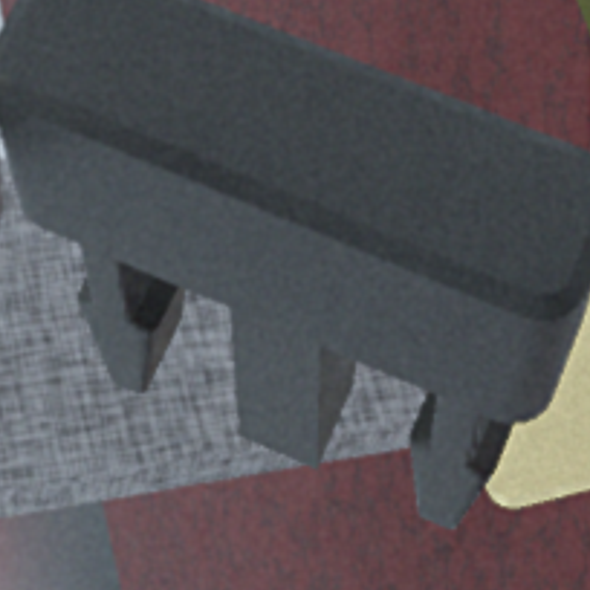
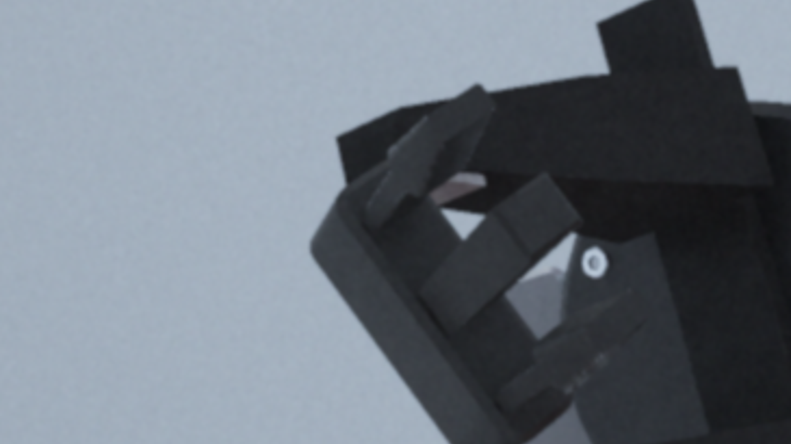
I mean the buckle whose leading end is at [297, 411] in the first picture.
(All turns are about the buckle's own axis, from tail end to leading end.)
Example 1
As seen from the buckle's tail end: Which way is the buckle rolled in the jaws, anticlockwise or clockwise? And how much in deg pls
25 degrees clockwise

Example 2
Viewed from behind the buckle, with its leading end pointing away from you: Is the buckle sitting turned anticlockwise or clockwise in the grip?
Clockwise

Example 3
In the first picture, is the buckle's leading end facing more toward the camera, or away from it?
Away
